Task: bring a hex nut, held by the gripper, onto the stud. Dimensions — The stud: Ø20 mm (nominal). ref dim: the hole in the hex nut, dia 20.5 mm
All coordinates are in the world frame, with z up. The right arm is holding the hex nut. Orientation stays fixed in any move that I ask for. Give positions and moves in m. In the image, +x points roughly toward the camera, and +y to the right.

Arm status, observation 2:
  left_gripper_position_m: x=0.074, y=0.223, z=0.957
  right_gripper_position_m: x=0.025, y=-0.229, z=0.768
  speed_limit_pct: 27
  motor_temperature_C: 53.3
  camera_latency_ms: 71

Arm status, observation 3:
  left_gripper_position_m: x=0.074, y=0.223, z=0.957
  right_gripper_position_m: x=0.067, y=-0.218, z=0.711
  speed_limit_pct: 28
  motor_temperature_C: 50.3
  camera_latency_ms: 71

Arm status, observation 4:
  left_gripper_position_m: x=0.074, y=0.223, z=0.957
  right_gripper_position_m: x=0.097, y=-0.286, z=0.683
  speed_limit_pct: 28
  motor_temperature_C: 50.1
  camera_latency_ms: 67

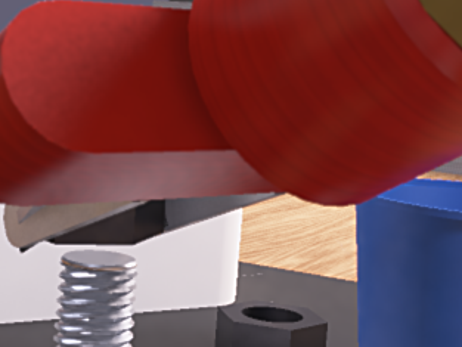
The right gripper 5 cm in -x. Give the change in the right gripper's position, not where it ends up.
x=-0.050, y=0.000, z=0.000

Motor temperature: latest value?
50.1 C
